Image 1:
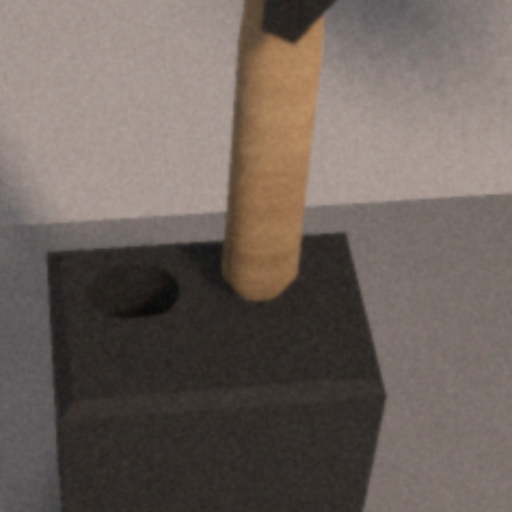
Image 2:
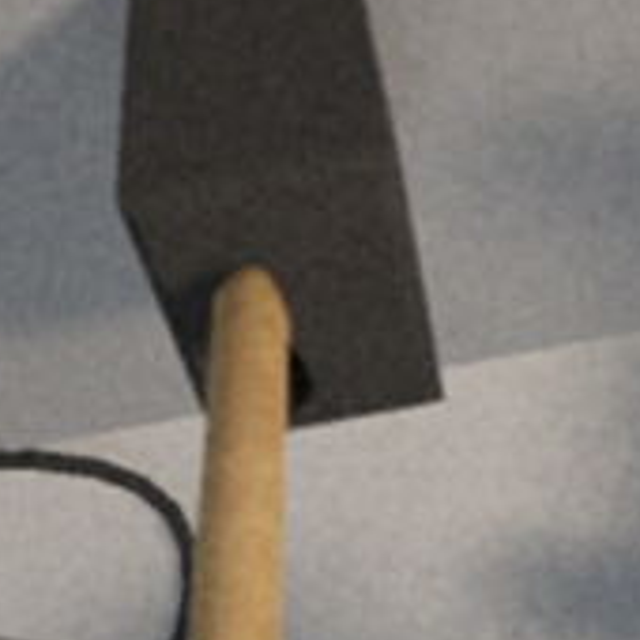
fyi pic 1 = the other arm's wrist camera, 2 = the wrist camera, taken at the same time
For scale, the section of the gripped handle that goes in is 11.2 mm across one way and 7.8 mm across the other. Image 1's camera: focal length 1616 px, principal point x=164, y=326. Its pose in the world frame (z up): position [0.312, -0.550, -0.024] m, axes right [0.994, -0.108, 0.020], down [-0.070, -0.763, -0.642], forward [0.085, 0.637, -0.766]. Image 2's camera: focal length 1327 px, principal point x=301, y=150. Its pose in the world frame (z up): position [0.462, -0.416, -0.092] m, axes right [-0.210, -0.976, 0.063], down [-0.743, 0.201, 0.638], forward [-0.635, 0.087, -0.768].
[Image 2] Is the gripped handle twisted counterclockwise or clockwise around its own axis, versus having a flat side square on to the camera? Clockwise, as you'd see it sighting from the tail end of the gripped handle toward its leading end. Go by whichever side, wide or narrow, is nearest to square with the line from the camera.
Counterclockwise

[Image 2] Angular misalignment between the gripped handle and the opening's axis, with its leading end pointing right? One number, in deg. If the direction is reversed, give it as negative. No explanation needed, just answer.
+4

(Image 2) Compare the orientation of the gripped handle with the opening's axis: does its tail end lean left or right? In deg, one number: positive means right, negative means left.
-4

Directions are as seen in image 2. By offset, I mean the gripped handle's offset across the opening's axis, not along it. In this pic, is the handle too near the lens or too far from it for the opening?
Too near

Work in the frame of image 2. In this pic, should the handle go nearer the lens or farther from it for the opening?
Farther
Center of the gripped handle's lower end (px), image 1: x=258, y=289
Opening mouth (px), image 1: x=134, y=291
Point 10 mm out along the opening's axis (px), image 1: x=134, y=246
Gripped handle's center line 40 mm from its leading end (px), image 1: x=277, y=74
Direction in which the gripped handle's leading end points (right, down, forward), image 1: [-0.02, 0.70, 0.72]
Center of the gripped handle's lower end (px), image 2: x=252, y=287
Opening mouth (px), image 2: x=272, y=382
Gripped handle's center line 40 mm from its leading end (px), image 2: x=237, y=577
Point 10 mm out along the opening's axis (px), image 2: x=276, y=443
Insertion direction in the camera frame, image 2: [-0.06, -0.64, 0.77]
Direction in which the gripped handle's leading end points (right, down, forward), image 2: [0.01, -0.64, 0.77]
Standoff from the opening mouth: 0.5 mm
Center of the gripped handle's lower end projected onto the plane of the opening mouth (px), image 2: x=252, y=284
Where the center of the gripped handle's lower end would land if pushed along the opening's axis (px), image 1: x=257, y=291

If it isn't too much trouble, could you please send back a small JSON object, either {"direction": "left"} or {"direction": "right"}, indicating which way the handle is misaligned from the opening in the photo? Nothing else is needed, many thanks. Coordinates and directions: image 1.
{"direction": "right"}

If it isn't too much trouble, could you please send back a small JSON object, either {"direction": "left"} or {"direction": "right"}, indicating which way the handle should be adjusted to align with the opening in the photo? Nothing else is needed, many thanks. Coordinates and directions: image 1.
{"direction": "left"}
